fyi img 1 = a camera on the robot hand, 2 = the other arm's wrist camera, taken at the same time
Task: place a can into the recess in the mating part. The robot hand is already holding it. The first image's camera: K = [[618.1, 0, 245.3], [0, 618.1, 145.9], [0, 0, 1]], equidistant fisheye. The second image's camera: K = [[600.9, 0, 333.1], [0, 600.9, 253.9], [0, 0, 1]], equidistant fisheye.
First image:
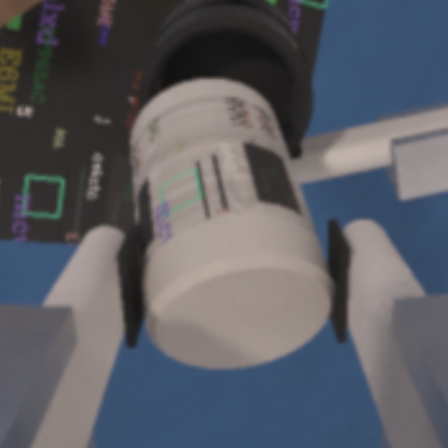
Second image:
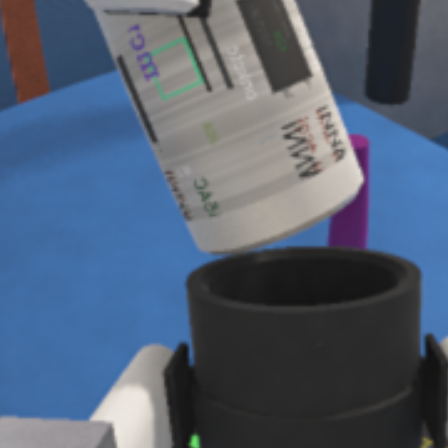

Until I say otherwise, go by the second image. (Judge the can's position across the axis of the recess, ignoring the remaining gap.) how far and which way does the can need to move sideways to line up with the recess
5 mm right

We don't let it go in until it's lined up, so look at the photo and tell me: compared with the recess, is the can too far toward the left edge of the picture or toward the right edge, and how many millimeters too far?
Toward the left edge, 5 mm

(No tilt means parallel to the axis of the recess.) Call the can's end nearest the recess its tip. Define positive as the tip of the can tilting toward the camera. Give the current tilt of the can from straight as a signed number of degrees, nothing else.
-4.7

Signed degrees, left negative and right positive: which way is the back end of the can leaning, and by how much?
-20.0°

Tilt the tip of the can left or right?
Left

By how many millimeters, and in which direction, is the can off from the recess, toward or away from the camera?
8 mm away from the camera

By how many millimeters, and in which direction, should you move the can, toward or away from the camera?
8 mm toward the camera
